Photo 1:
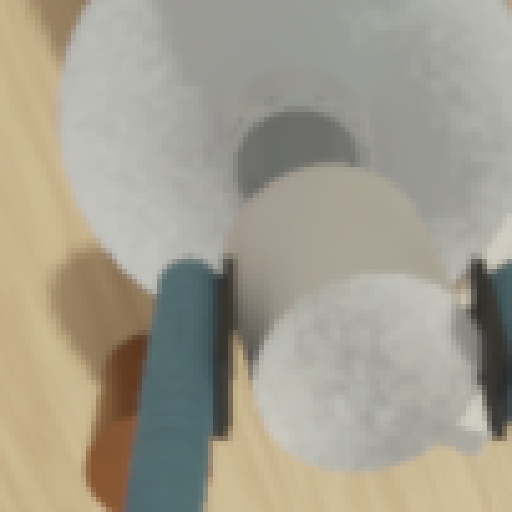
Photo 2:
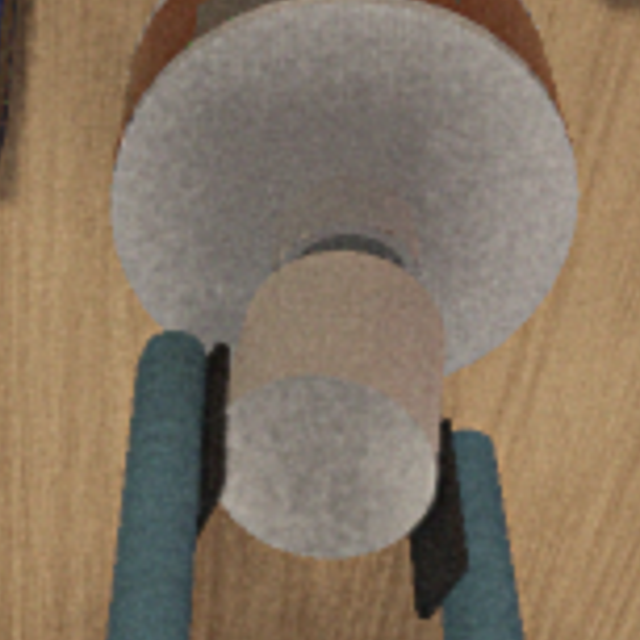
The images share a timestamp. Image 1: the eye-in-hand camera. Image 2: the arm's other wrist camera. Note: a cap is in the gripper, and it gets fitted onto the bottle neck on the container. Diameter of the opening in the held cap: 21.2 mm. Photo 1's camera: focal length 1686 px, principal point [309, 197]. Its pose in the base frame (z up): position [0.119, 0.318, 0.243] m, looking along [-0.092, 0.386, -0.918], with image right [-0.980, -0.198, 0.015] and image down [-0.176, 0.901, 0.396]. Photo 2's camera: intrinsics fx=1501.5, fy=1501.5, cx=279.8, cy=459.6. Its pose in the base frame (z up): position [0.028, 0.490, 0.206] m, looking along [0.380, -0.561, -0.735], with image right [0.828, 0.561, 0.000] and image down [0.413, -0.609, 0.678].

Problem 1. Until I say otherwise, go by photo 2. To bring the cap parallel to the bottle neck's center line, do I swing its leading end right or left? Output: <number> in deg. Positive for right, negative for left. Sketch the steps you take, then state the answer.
Leading end at [344, 339]
20 mm back along its center line: [327, 434]
If it were straight, that would be at [350, 450]
The difference has a component of 21.4 px left
At about 9.02 px/mm, that's 21.4 / 9.02 = 2.4 mm
Its back end leans asin(2.4 / 20) = 7° that way, so its leading end points right
So: -7

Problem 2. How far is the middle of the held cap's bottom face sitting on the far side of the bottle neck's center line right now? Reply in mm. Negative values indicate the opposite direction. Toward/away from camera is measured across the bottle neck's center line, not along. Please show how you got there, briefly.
Photo 2: leading end at [344, 339], bottle neck at [347, 285]
Photo 1: leading end at [324, 257], bottle neck at [298, 168]
Let g be the gap along the axis, d the offset away from photo 2's camera, and s the offset to the right in photo 2
s ≈ -0.7 mm
In photo 2 it looks 6.5 mm out along the axis: 0.59 g + 0.81 d = 6.5
In photo 1 it looks 10.7 mm out along the axis: 0.38 g - 0.83 d + 0.4 s = 10.7
Solving: g = 17.9 mm, d = -5.0 mm
So: -5.0

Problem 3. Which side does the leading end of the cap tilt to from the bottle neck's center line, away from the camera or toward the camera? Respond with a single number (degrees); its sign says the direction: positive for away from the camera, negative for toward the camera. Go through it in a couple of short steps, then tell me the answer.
Leading end at [344, 339]
20 mm back along its center line: [327, 434]
If it were straight, that would be at [350, 450]
The difference has a component of 15.1 px toward the camera
At about 6.7 px/mm, that's 15.1 / 6.7 = 2.3 mm
Its back end leans asin(2.3 / 20) = 7° that way, so its leading end points away from the camera
So: 7

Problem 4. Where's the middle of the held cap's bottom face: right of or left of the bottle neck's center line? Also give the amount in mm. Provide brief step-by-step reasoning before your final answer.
Leading end at [344, 339], bottle neck at [347, 285]
Gap along the axis ≈ 17.9 mm
Pushed straight on, it lands at [340, 254]
Its miss has a component of 5.4 px left
Scale that way ≈ 7.65 px/mm
Offset = 5.4 / 7.65 = 0.7 mm
So: 0.7 mm left

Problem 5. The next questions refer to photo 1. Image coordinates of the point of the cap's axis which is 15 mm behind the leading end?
[348, 320]

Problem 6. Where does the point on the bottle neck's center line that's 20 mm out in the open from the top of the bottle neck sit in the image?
[299, 233]

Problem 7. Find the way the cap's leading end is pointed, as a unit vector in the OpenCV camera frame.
[-0.17, -0.43, 0.88]

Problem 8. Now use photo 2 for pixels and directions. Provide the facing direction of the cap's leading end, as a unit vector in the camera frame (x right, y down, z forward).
[0.13, -0.59, 0.80]

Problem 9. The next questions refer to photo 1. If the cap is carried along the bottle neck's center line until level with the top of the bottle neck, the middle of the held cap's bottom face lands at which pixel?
[320, 197]

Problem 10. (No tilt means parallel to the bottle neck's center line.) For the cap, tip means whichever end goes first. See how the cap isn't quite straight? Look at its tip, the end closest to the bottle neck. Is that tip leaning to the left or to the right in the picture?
Left

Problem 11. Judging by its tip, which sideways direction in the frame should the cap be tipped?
Right
